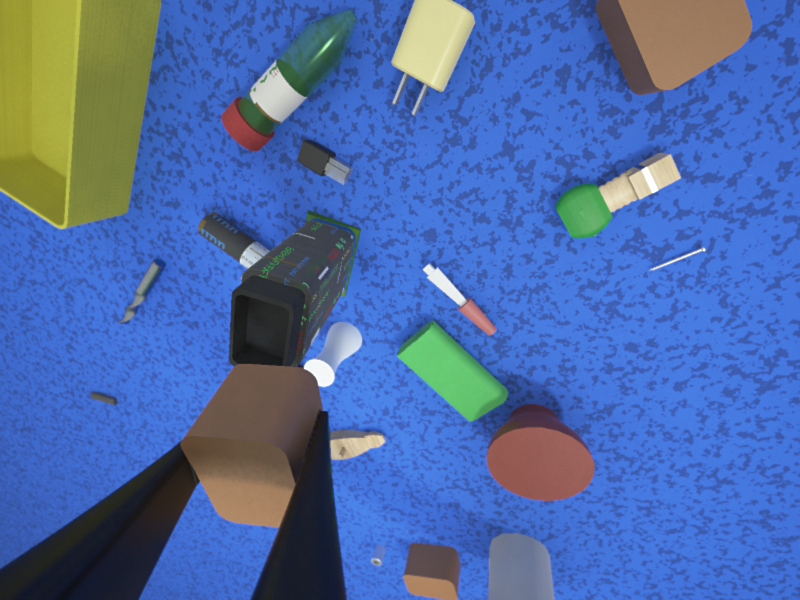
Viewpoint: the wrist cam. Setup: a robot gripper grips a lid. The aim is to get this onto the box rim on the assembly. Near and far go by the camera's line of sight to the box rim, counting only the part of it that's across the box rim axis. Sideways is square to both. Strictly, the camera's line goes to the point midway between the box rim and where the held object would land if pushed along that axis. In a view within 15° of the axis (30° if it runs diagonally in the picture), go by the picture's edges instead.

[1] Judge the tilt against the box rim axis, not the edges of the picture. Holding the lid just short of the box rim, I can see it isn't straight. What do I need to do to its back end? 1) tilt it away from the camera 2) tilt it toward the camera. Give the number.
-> 2
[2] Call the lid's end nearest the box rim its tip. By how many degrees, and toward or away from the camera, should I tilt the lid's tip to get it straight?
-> 3 degrees, away from the camera.
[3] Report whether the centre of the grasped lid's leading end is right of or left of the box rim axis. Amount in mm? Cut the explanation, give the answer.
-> 28 mm right
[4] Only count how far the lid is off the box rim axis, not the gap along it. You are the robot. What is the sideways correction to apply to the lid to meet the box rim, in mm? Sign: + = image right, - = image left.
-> -28 mm
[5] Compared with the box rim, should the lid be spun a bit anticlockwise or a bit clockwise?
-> clockwise
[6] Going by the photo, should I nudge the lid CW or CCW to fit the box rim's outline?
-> Nudge it 16° CW.
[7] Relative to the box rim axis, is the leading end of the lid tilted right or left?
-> Left
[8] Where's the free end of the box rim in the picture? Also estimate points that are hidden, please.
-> (259, 337)
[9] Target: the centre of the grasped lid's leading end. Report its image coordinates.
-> (283, 411)
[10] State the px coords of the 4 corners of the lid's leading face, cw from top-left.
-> (227, 362), (315, 367), (331, 453), (258, 447)
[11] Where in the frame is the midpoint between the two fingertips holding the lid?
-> (273, 420)
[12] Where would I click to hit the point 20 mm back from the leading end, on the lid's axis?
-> (264, 452)
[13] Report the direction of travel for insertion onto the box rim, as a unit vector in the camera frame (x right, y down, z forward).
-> [0.13, -0.47, 0.88]
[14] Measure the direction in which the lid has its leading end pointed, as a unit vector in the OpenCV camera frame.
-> [0.10, -0.54, 0.84]
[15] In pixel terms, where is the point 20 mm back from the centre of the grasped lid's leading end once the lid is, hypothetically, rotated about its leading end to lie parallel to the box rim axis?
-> (262, 450)
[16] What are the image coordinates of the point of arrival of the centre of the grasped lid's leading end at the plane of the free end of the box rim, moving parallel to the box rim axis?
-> (308, 368)
